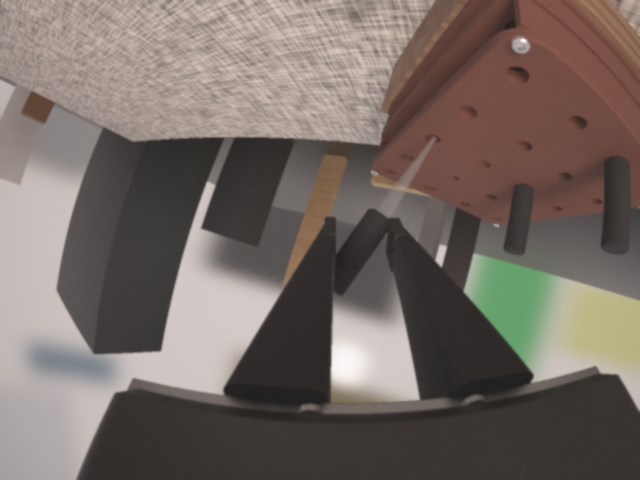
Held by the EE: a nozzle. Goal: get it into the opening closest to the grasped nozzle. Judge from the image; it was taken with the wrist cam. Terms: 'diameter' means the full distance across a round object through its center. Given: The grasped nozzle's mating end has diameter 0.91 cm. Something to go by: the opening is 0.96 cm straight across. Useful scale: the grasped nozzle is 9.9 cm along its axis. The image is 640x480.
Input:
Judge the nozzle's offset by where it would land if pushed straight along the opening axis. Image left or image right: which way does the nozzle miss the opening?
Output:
Image right

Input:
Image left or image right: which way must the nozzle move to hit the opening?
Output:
Image left

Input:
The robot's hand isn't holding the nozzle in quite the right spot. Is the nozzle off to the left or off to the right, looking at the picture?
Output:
It's off to the right.

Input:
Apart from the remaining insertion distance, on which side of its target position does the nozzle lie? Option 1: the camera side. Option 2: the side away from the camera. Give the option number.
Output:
1

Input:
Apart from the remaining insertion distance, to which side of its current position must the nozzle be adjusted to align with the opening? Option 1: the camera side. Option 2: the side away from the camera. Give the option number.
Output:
2

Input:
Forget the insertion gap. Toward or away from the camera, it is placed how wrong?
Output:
Too much toward the camera

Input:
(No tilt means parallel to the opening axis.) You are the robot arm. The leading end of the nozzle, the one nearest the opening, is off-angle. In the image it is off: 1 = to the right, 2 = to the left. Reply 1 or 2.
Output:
1

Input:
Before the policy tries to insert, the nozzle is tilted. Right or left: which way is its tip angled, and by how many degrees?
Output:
Right, 18 degrees
